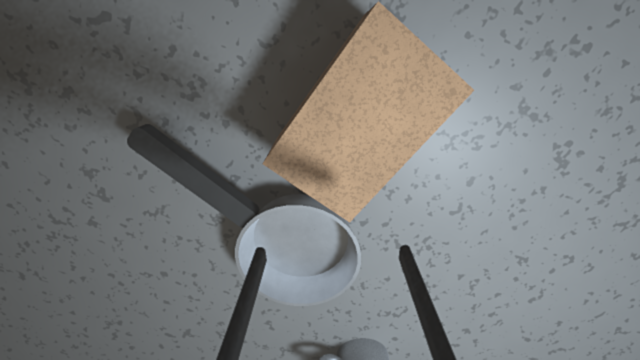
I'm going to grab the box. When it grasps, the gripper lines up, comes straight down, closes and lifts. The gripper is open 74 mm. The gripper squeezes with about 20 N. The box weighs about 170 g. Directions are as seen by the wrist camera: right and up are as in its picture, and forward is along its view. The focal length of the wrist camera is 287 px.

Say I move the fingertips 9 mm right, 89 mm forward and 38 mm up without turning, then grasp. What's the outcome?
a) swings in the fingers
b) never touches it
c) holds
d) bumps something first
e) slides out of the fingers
e

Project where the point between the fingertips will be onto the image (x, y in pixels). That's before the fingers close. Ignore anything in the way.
(338, 183)

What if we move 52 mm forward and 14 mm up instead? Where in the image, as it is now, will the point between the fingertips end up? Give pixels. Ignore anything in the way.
(329, 217)

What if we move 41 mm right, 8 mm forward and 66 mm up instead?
(400, 137)

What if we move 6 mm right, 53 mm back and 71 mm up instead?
(352, 100)

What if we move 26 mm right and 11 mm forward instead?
(375, 248)

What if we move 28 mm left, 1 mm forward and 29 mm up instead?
(283, 200)

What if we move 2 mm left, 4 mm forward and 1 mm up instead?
(327, 250)

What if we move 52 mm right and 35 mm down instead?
(424, 316)

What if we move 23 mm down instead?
(332, 293)
